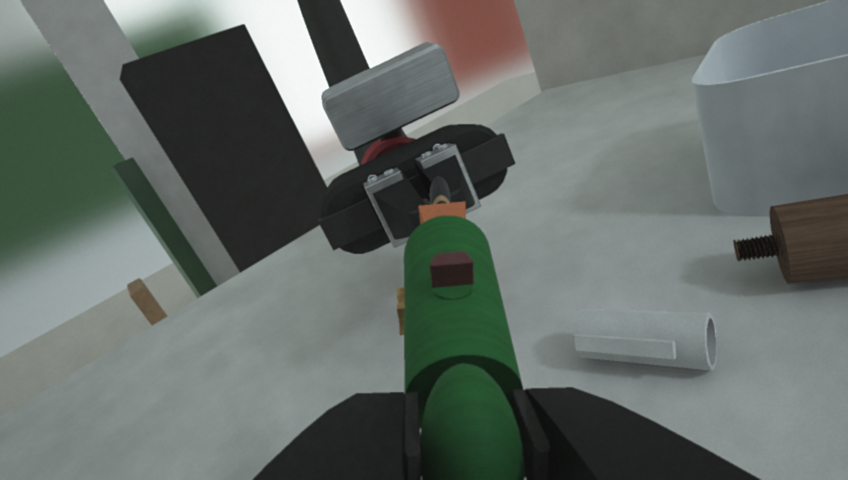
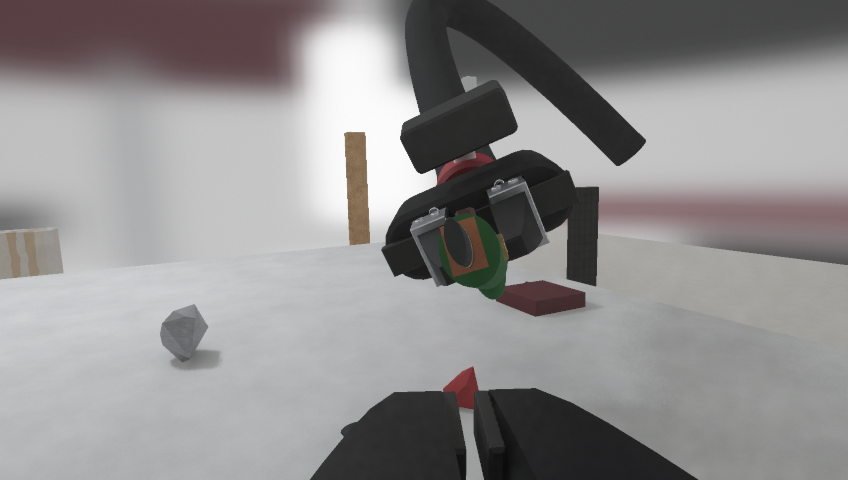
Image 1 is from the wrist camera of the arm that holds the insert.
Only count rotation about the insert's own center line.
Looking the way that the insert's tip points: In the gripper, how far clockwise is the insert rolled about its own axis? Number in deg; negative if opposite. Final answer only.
-5.3
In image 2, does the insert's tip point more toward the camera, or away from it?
Toward
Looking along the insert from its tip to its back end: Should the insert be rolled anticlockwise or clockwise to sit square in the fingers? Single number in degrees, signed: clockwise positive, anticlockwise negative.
-5.3
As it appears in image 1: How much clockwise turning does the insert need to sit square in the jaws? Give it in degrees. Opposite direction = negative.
5.3
